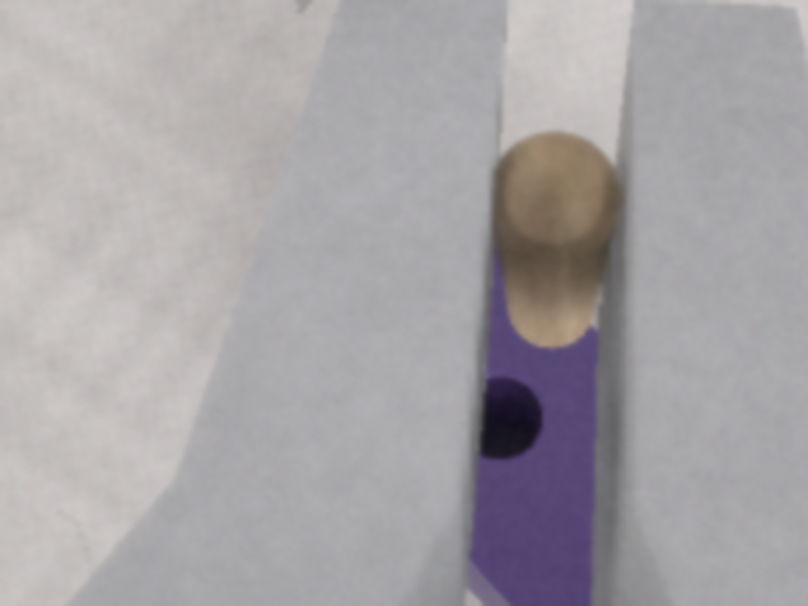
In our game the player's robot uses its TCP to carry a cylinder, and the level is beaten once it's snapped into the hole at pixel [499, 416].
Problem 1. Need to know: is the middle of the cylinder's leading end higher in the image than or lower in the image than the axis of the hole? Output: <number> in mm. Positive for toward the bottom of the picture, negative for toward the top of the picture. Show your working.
Tip at (551, 305), hole at (499, 416)
Gap along the axis ≈ 40.9 mm
Pushed straight in, it lands at (546, 464)
Its miss has a component of 48.6 px toward the bottom of the picture
Scale that way ≈ 11.8 px/mm
Offset = 48.6 / 11.8 = 4.1 mm
Final answer: 4.1

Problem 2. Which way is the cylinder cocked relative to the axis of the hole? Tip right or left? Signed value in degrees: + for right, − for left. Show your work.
Tip at (551, 305)
30 mm back along its center line: (553, 229)
If it were straight, that would be at (557, 89)
The difference has a component of 5.4 px left
At about 22.76 px/mm, that's 5.4 / 22.76 = 0.2 mm
Its top leans asin(0.2 / 30) = 0° that way
Final answer: 0

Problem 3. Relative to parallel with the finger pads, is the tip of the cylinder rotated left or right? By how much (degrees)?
Right, 1°

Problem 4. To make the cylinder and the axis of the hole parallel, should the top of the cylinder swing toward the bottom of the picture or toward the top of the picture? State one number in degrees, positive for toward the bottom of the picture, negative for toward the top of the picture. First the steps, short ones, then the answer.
Tip at (551, 305)
30 mm back along its center line: (553, 229)
If it were straight, that would be at (557, 89)
The difference has a component of 134.1 px toward the bottom of the picture
At about 21.06 px/mm, that's 134.1 / 21.06 = 6.4 mm
Its top leans asin(6.4 / 30) = 12° that way, so its tip points toward the top of the picture
Final answer: -12

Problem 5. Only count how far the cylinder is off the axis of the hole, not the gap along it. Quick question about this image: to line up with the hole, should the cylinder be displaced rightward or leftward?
It should be displaced leftward.

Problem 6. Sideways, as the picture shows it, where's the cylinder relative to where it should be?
Too far right

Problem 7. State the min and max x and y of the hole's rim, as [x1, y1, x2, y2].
[457, 375, 542, 457]

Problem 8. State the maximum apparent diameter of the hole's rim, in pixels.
85 px

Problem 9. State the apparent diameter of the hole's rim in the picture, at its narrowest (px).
82 px

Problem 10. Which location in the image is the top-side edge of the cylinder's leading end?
(551, 273)

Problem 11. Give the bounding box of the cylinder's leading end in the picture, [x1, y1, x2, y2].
[519, 274, 583, 337]

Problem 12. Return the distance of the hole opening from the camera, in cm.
14.9 cm

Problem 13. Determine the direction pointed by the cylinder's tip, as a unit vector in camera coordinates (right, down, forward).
[0.03, 0.08, 1.00]

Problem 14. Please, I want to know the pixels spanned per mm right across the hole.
12.1
